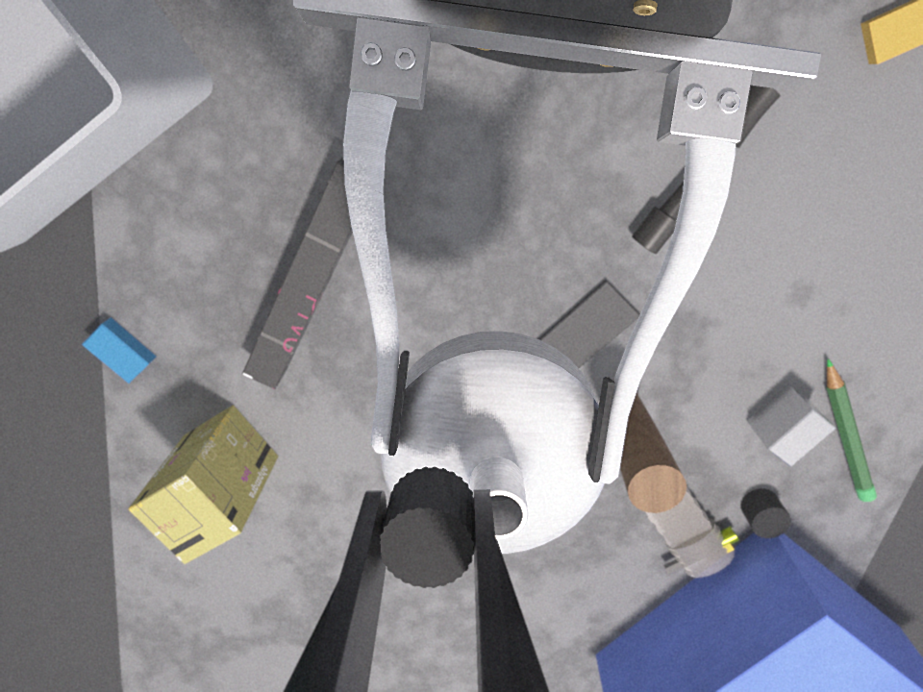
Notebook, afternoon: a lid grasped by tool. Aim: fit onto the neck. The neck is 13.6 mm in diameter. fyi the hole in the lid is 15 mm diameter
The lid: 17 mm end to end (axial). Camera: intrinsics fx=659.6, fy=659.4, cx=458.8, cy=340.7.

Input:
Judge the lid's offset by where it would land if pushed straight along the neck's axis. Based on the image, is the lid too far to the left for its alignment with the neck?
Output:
Yes

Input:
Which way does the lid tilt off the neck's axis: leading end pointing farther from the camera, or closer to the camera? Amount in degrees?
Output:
0°

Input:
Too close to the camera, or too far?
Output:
Too close.

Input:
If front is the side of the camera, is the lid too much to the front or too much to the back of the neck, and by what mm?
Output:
Too much to the front, 2.9 mm.

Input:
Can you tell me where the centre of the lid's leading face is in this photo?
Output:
[432, 504]

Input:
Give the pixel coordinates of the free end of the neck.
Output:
[499, 515]

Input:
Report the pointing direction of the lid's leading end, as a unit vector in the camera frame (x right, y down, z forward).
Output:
[0.04, -0.33, 0.94]

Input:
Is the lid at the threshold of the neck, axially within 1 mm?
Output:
yes

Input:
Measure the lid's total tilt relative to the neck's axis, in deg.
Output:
1°
